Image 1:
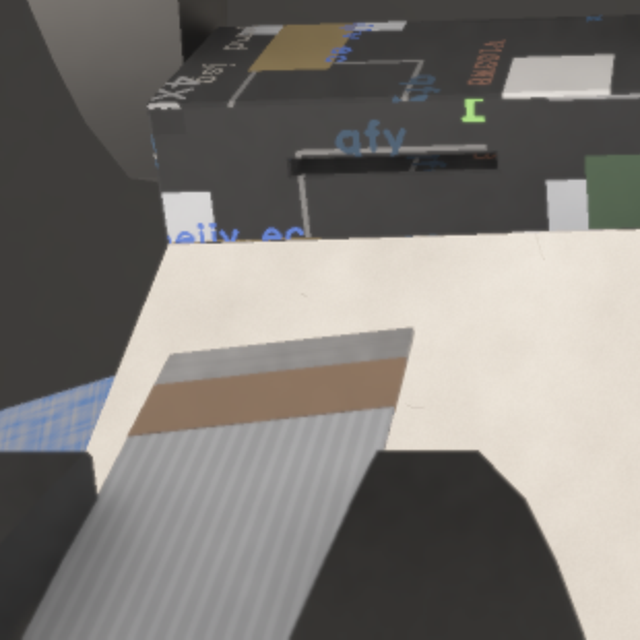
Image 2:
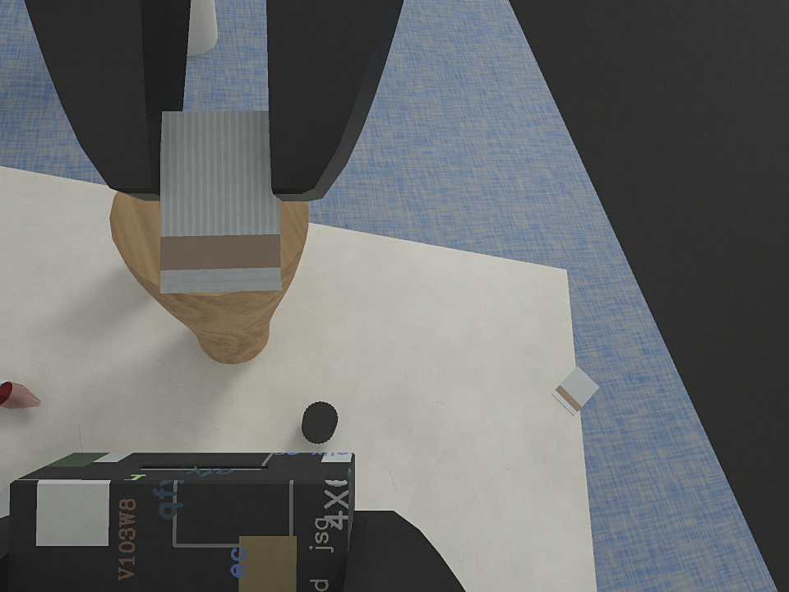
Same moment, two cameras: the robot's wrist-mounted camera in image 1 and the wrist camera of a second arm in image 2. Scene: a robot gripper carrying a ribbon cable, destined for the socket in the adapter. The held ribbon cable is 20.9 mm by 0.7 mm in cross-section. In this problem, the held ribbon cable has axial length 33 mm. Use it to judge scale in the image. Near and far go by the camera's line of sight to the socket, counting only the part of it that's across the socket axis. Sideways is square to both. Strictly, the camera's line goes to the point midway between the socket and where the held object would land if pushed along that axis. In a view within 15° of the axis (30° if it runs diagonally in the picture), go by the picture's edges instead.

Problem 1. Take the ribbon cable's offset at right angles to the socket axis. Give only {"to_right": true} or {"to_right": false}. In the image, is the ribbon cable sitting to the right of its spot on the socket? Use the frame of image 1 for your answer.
{"to_right": false}
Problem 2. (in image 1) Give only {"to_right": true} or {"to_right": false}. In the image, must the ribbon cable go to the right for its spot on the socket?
{"to_right": true}
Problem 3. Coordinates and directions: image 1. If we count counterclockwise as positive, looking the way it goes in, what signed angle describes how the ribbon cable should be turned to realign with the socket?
-3.9°
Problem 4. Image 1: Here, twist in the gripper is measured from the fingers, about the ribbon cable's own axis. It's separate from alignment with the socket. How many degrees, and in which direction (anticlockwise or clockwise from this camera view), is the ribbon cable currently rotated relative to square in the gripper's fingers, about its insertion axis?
5.7°, anticlockwise
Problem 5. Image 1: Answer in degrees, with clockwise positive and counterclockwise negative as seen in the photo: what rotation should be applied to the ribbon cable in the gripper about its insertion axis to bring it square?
+5.7°
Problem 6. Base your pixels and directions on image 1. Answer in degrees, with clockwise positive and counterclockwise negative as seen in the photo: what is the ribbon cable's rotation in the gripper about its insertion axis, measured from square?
-5.7°
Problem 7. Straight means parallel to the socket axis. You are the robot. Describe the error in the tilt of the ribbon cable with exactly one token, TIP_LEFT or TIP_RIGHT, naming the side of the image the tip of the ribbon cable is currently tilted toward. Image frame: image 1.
TIP_LEFT
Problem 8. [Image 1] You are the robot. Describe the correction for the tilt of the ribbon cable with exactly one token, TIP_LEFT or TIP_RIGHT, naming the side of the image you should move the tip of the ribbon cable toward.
TIP_RIGHT
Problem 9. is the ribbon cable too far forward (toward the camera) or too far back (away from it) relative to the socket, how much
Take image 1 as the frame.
too far back, 2 mm
